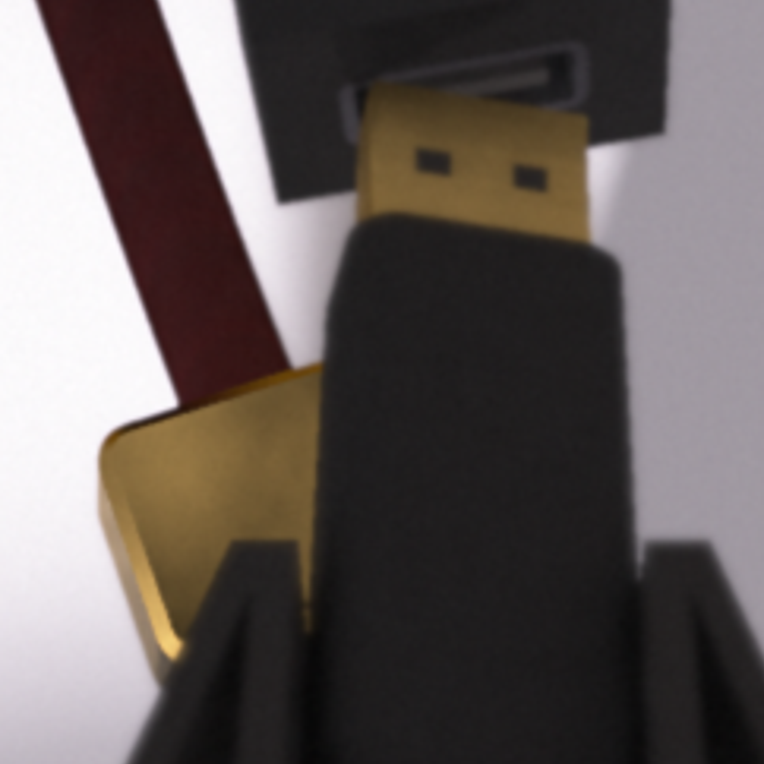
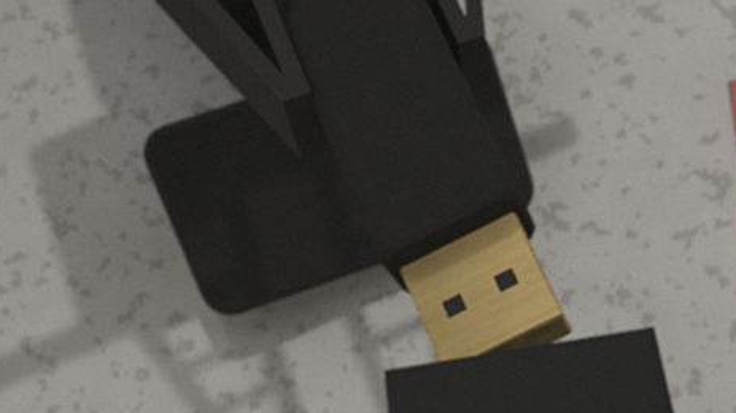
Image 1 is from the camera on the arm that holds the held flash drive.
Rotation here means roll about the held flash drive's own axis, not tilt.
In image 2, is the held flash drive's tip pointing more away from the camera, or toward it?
Toward
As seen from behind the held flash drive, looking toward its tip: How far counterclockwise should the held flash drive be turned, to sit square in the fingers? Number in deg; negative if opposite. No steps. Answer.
13
